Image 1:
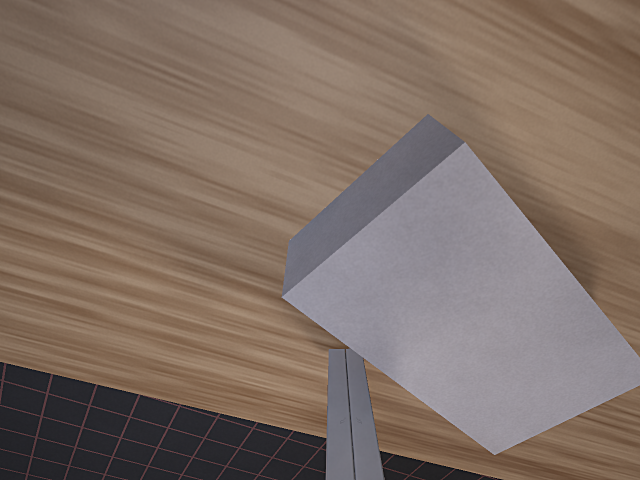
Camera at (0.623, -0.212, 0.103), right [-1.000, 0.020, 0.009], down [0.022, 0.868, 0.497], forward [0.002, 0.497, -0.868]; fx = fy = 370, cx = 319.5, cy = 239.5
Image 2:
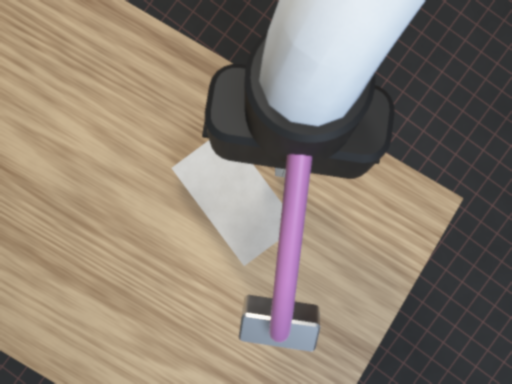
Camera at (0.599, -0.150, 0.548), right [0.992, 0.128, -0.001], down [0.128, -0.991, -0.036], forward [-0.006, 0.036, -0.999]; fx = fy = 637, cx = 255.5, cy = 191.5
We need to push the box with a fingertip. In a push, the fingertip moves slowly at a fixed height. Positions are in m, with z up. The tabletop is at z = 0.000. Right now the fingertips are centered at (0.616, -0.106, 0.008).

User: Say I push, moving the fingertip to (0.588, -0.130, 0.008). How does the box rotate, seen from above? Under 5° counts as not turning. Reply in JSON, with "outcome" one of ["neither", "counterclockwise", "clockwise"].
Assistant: {"outcome": "neither"}

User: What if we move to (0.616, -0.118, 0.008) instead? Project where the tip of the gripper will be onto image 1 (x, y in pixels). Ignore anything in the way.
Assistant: (344, 340)

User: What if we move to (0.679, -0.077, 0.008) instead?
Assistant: (186, 418)

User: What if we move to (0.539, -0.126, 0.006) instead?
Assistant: (570, 314)

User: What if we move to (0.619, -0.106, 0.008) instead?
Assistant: (336, 363)
